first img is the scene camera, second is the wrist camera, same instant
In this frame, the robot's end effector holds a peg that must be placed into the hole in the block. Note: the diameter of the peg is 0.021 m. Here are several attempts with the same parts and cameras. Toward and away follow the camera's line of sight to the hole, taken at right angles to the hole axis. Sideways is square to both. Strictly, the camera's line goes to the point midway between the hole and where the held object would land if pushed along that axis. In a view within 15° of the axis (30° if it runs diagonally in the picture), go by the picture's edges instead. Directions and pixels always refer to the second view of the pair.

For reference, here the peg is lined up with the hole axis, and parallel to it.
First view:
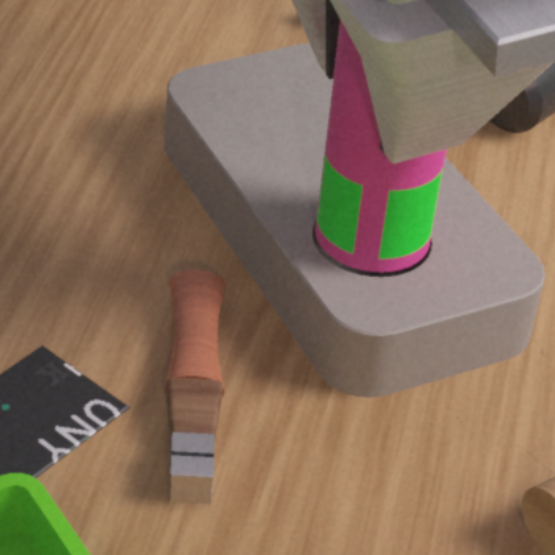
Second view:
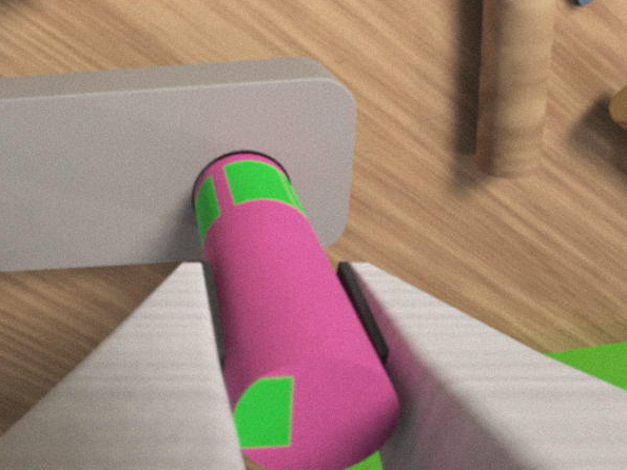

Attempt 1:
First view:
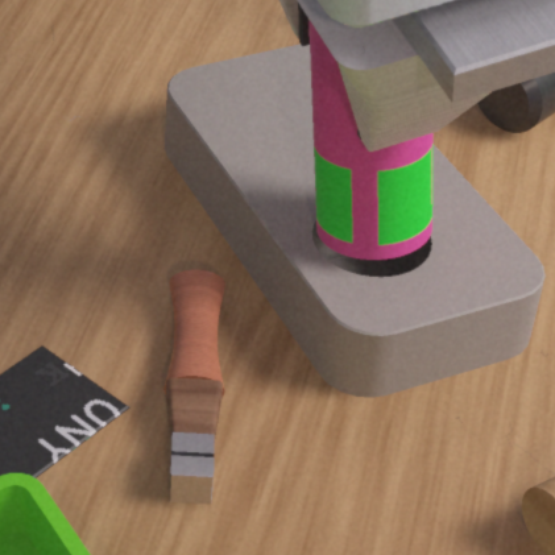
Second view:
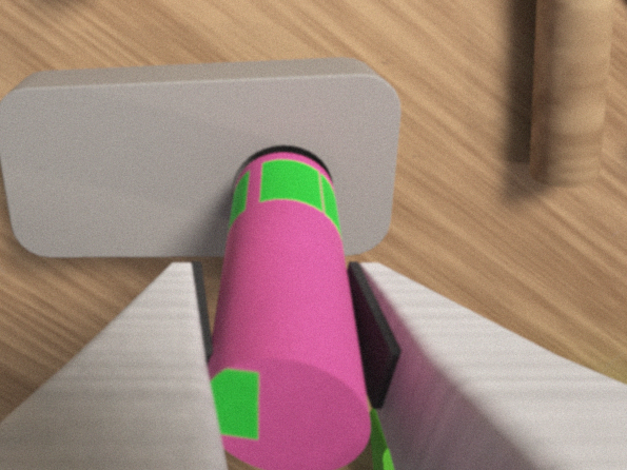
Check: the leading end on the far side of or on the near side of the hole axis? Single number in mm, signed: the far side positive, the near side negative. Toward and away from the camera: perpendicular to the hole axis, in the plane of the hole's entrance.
-0.1
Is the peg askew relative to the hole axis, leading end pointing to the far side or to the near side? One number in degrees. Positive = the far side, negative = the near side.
-2
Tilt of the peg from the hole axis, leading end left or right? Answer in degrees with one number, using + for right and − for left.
+9
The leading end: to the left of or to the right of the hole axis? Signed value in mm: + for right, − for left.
+0.1
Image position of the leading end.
(283, 196)
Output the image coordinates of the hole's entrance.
(281, 191)

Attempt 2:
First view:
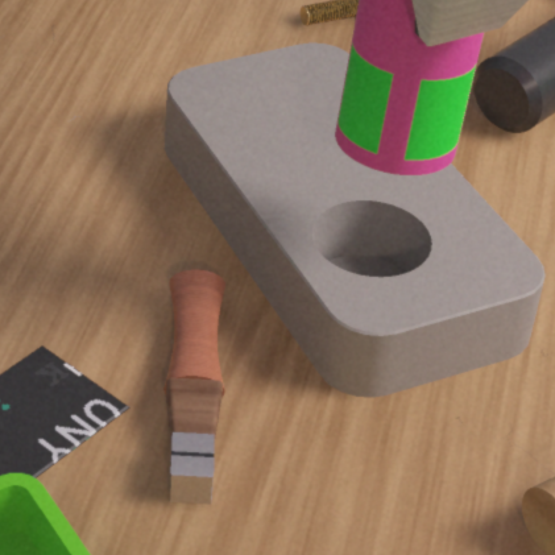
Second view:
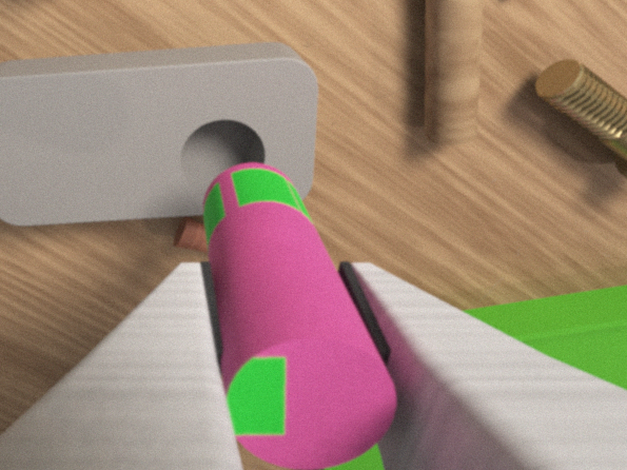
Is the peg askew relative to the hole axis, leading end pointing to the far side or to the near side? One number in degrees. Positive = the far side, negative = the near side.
+5
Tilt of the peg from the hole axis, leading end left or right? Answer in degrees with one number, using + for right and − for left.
+1
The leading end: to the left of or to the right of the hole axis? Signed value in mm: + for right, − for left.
+2.7
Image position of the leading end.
(250, 207)
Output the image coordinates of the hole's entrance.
(222, 158)

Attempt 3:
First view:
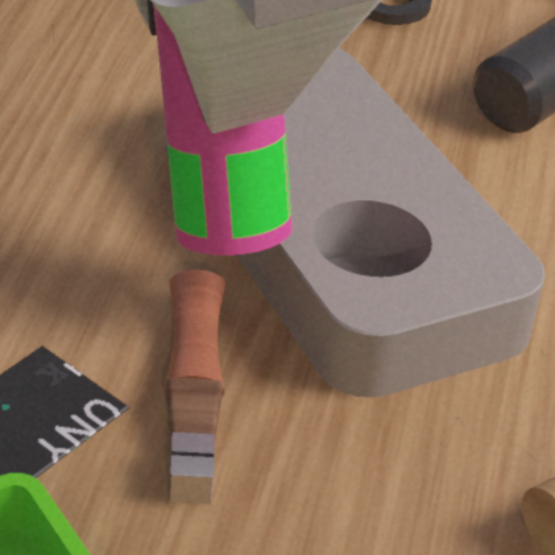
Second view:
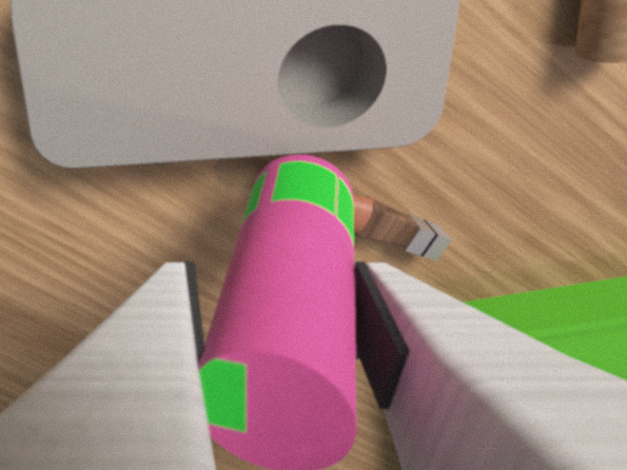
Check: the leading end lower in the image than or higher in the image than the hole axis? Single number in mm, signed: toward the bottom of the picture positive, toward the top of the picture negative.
+25.9
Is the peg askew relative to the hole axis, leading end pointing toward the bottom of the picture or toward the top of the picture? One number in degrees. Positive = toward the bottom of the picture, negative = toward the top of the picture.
-1
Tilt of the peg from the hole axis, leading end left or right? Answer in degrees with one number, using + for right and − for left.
+19
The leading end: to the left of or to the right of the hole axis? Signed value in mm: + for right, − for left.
-4.3
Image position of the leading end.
(301, 198)
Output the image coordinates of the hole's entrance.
(331, 78)

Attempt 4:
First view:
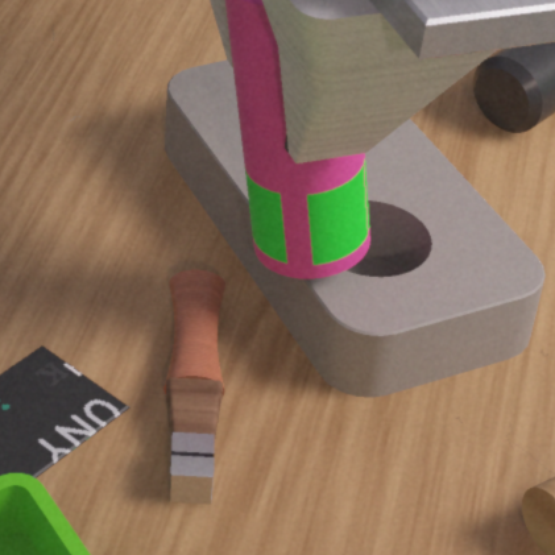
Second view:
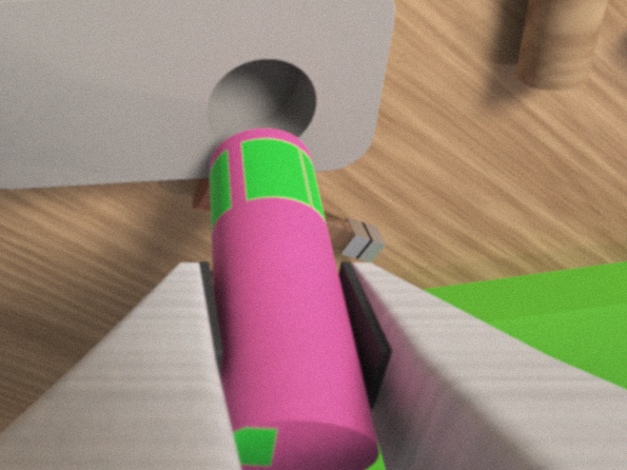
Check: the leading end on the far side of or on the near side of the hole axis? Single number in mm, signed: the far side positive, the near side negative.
+11.9
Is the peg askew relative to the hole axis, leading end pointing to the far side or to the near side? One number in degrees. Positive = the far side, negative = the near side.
-6
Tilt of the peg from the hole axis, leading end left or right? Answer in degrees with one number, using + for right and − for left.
+7
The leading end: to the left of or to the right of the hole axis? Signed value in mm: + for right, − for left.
-4.1
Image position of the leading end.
(259, 166)
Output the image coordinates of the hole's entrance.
(261, 108)

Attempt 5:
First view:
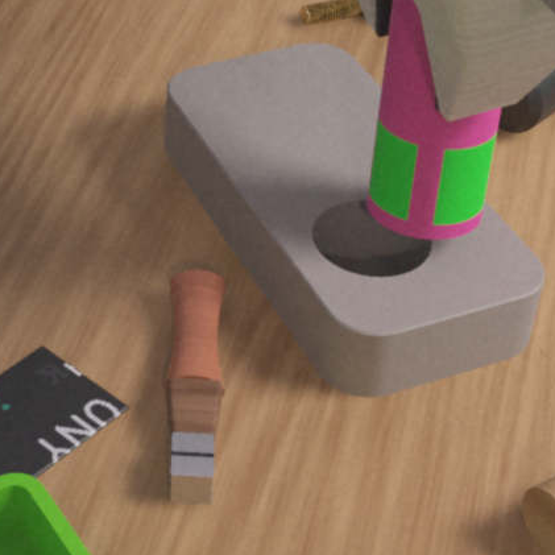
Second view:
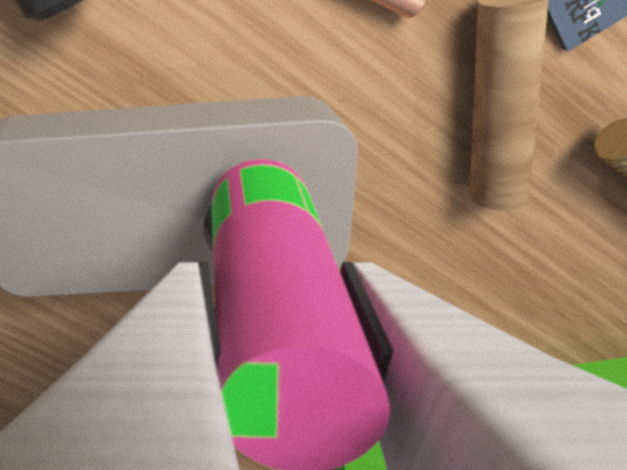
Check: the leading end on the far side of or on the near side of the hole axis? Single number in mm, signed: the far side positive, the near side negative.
-8.8
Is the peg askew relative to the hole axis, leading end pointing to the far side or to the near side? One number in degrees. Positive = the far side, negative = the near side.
+5
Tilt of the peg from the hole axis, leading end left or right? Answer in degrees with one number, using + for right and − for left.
+5
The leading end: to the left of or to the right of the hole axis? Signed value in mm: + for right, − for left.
+3.9
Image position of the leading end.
(259, 202)
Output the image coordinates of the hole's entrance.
(249, 226)
